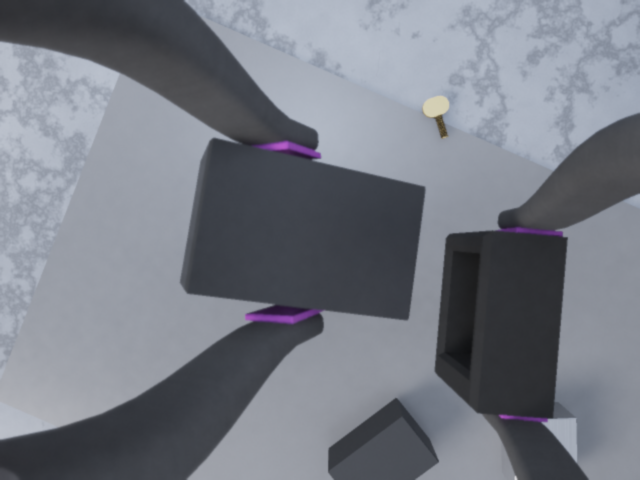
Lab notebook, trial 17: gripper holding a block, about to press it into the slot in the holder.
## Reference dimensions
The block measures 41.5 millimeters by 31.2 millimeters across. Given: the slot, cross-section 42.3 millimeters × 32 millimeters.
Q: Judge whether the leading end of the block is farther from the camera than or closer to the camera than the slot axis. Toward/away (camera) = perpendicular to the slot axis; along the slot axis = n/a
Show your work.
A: Tip at (394, 253), slot at (457, 306)
Gap along the axis ≈ 29.9 mm
Pushed straight in, it lands at (481, 260)
Its miss has a component of 20.9 px closer to the camera
Scale that way ≈ 1.03 px/mm
Offset = 20.9 / 1.03 = 20.3 mm
Answer: Closer
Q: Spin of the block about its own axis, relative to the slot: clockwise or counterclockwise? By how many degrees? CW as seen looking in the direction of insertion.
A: Counterclockwise, 3°
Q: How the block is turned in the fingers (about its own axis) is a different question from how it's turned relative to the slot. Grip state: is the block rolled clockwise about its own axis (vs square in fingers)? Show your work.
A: Across its tip, its midline runs from (386, 311) to (402, 195)
Square in the fingers, that would run from (385, 311) to (403, 195)
So it's rolled about 2° counterclockwise
Answer: No
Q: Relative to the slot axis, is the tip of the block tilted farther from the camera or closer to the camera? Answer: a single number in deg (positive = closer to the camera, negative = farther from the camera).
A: -17
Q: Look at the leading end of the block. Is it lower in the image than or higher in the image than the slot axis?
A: Higher
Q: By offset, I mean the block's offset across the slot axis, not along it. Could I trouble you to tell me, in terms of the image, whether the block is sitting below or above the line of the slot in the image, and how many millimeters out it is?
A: Above, 17.0 mm
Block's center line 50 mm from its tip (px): (248, 227)
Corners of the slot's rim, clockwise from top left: (448, 250), (478, 251), (467, 373), (439, 351)
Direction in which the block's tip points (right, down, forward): [0.93, 0.16, 0.32]
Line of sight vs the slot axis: 70°
